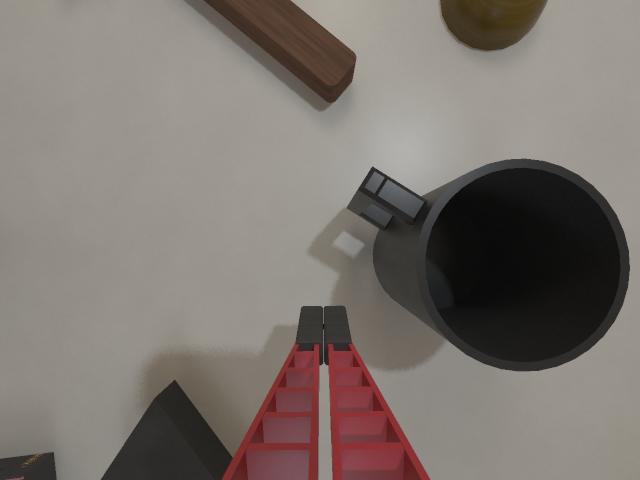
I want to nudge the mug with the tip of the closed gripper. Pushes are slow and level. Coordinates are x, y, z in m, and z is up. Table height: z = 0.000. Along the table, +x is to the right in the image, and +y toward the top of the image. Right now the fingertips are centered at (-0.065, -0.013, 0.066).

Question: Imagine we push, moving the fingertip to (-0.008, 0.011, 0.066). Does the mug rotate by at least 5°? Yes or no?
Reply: No
